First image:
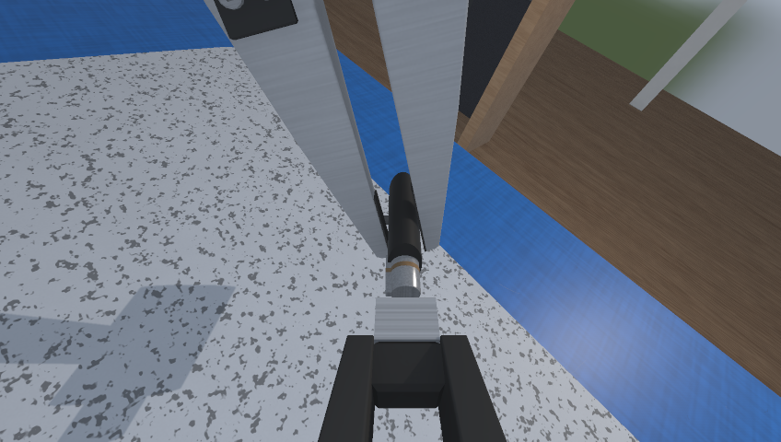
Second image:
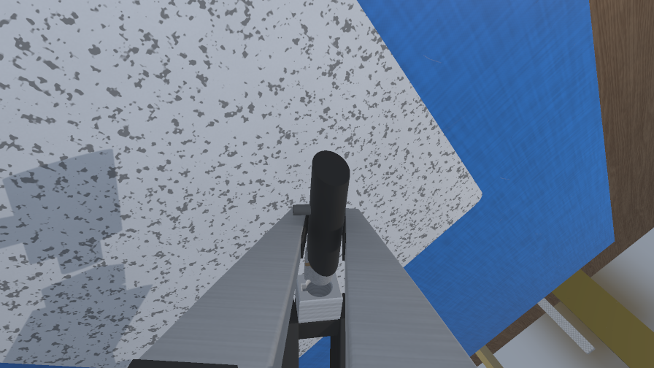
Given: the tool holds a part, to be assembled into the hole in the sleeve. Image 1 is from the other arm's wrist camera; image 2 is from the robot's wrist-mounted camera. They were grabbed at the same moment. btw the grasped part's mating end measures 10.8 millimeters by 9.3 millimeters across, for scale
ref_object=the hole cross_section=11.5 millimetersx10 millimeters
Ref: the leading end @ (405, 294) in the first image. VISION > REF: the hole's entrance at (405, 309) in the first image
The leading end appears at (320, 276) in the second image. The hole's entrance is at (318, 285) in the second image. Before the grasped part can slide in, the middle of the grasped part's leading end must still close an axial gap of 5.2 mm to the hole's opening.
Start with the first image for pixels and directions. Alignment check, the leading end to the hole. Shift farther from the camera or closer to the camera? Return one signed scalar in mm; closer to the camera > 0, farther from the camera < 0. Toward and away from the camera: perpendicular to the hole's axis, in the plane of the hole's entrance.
0

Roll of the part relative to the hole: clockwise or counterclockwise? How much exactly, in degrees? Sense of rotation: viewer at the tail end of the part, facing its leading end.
0.0°
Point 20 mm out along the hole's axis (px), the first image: (403, 256)
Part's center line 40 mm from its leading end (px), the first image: (403, 206)
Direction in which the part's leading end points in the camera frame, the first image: [0.00, 0.68, -0.73]
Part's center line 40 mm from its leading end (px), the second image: (328, 189)
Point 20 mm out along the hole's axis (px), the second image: (322, 247)
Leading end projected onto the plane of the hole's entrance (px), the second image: (319, 285)
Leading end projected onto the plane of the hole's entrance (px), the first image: (406, 309)
